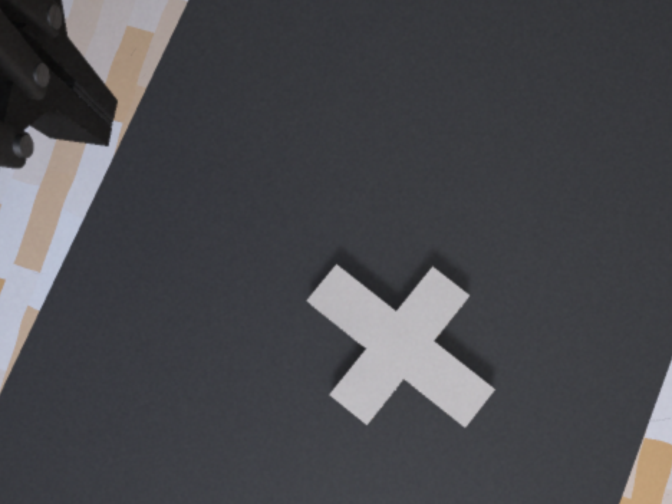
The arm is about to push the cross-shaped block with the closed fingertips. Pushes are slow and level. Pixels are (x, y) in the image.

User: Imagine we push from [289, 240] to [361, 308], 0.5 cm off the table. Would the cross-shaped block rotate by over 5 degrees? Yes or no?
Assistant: No
